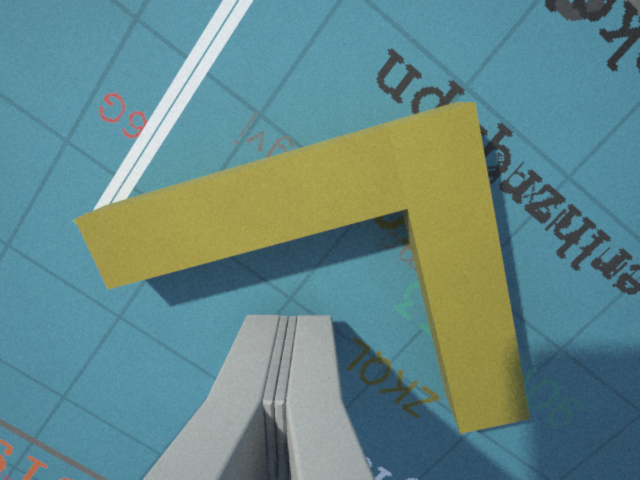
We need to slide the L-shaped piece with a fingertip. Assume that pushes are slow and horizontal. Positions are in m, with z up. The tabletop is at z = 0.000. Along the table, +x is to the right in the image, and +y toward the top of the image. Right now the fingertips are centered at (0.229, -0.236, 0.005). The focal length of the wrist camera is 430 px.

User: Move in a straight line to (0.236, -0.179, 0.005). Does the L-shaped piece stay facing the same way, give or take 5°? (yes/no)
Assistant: no
